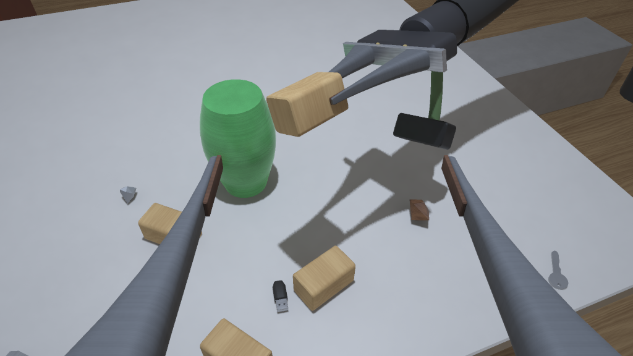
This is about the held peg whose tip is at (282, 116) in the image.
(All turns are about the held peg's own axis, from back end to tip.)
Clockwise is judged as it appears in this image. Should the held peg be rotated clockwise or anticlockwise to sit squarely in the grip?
Clockwise

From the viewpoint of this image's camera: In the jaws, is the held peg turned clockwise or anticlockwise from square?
Anticlockwise
